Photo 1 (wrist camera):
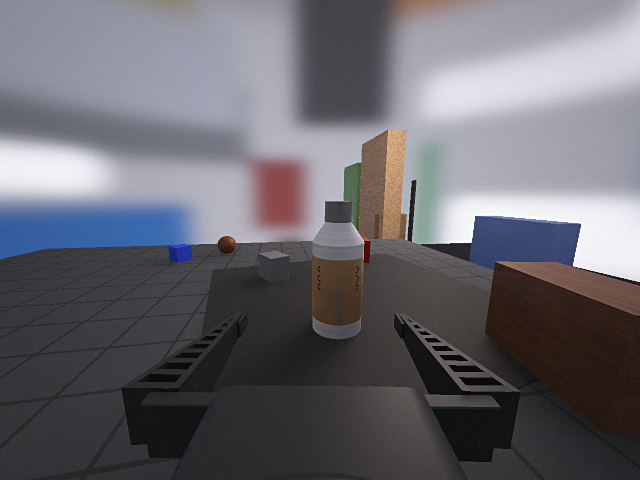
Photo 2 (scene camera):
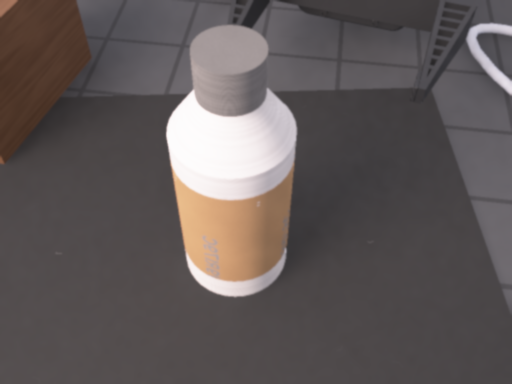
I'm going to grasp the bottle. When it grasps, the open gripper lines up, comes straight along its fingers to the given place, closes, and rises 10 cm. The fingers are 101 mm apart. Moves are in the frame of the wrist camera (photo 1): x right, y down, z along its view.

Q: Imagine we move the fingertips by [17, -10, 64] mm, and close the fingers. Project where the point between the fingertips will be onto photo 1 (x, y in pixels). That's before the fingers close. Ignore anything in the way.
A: [337, 286]

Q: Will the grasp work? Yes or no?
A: No

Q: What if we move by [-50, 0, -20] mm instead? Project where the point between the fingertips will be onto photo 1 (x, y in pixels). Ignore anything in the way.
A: [239, 329]

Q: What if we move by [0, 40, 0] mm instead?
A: [320, 377]

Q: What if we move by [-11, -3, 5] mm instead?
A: [304, 312]

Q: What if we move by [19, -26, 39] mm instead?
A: [342, 273]

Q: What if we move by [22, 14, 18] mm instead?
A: [349, 330]

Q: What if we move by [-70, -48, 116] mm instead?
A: [260, 245]

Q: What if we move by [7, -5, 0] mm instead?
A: [330, 311]

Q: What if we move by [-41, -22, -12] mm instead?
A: [256, 290]
